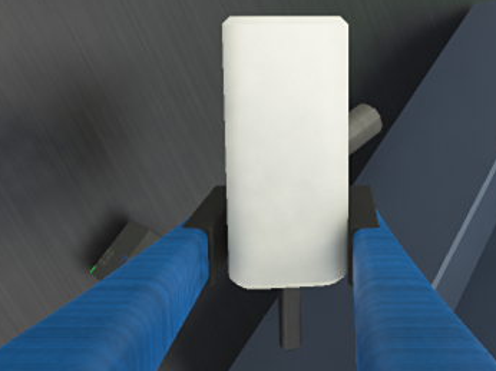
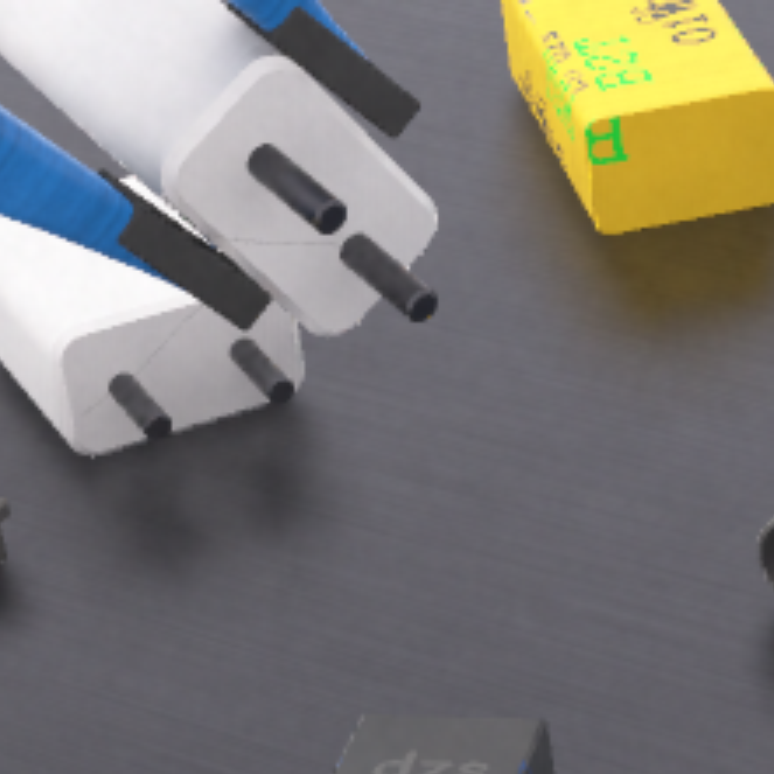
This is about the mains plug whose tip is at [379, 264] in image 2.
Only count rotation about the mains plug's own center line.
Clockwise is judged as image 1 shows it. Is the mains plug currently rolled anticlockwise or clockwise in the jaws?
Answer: Anticlockwise
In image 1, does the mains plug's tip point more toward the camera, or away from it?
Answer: Away
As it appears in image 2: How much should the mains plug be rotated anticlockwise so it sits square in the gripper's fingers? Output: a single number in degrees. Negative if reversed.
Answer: 6
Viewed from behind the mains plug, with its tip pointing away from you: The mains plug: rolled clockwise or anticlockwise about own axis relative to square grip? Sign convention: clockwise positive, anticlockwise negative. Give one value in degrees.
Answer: -6
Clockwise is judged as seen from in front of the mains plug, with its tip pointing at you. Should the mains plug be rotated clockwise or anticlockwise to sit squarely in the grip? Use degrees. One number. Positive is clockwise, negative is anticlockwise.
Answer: -6
